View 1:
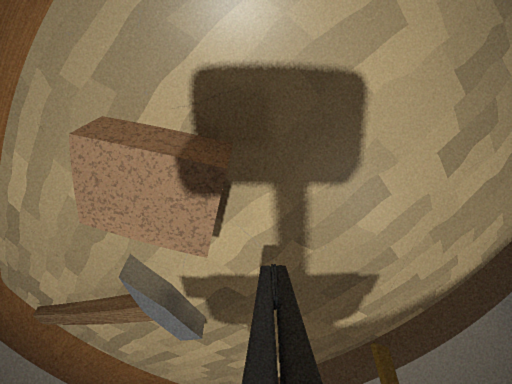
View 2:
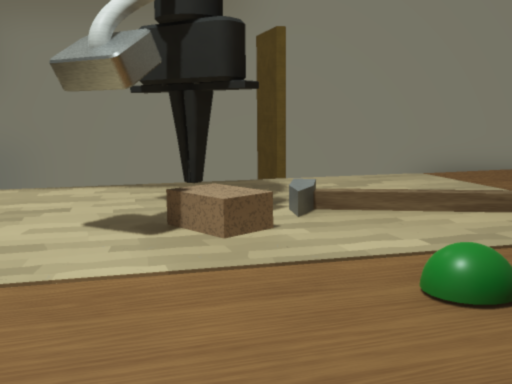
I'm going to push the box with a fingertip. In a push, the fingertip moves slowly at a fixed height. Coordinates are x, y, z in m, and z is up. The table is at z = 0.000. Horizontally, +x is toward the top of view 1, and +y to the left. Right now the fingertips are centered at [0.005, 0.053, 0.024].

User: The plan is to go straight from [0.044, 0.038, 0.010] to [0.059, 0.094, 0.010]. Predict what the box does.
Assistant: It slides, and turns counterclockwise by about 25° (seen from above).
